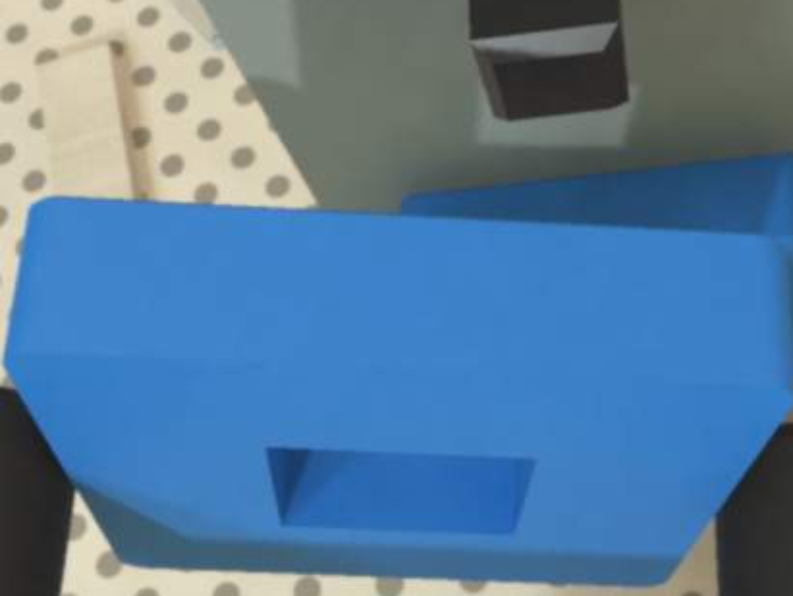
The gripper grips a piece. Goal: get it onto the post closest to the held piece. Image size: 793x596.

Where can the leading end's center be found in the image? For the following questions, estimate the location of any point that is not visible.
(406, 362)
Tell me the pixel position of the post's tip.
(553, 87)
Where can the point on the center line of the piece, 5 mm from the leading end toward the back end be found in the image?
(403, 430)
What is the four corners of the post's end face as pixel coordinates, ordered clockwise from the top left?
(491, 64), (602, 50), (612, 109), (508, 121)
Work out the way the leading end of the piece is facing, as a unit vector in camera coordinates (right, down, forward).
[0.02, -0.91, 0.41]
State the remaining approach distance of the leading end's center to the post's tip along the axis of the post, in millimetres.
18.9 mm
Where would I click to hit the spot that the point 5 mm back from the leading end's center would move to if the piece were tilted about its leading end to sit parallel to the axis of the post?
(407, 431)
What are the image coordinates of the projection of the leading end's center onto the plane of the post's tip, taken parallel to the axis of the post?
(402, 127)
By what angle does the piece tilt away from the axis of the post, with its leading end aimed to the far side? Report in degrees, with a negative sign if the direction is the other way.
1.4
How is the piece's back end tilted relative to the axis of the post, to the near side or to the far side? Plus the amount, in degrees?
1.4° to the near side
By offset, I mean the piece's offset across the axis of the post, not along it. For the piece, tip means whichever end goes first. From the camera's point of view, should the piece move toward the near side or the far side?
Toward the near side.
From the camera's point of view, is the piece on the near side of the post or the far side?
The far side.
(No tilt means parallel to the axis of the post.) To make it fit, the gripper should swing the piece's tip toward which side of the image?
Left
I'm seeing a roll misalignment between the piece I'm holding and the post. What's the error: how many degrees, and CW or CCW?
13.4° CW
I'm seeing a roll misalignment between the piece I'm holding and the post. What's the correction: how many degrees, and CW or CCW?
13.4° CCW
